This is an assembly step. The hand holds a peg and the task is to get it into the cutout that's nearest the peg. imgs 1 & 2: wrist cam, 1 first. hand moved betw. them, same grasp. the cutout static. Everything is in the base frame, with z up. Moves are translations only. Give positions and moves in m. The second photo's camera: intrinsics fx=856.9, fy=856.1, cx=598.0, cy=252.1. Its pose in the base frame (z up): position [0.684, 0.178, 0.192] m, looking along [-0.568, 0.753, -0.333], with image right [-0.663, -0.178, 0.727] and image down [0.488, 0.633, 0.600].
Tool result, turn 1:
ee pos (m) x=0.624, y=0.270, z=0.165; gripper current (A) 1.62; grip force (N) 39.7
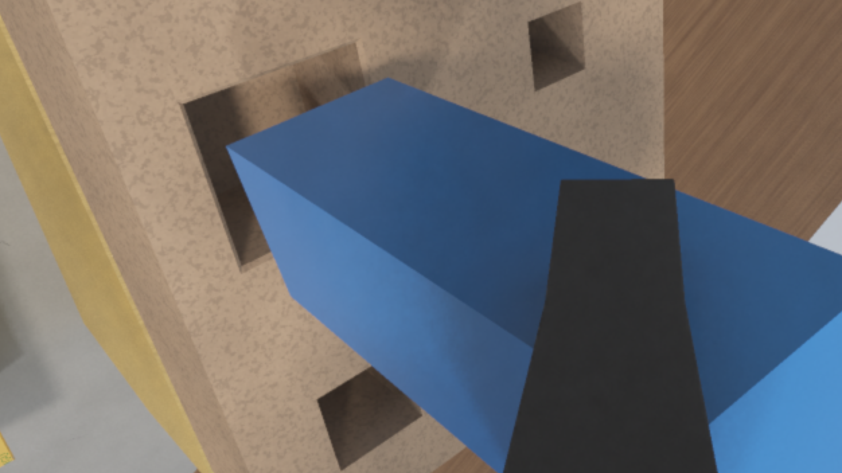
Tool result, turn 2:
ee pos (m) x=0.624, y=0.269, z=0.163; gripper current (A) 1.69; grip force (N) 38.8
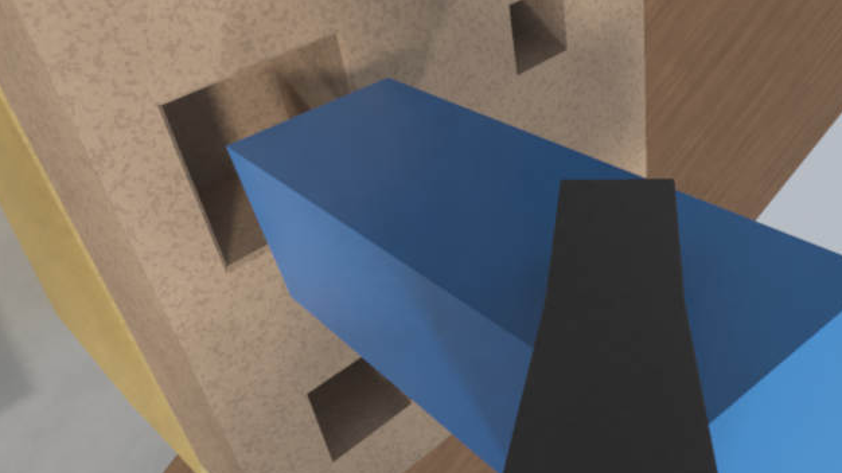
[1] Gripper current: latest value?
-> 1.69 A
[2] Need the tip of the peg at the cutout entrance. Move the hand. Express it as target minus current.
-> x=0.000, y=0.005, z=-0.018
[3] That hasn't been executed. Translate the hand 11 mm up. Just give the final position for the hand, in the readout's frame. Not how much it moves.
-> x=0.624, y=0.269, z=0.174
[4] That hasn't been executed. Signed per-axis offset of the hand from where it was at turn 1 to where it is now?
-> x=0.000, y=-0.001, z=-0.002
